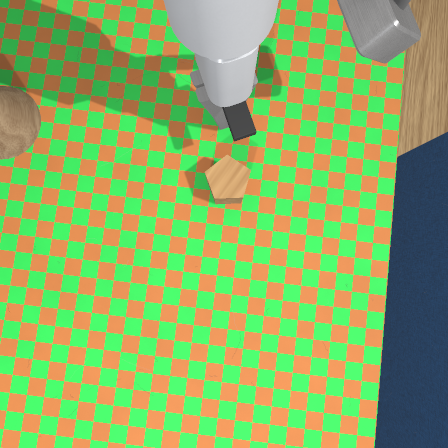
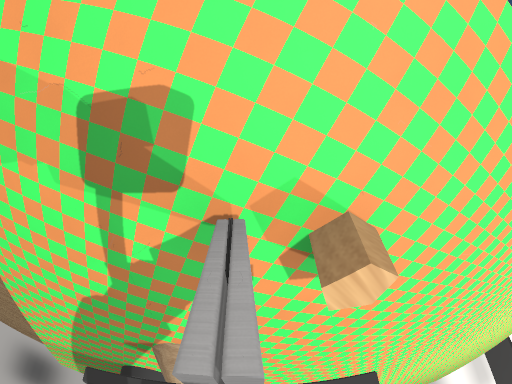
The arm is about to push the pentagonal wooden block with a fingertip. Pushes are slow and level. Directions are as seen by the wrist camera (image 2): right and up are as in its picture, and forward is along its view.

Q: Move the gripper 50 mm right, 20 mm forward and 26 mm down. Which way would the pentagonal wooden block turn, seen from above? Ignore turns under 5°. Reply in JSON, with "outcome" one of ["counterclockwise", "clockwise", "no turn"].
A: {"outcome": "counterclockwise"}
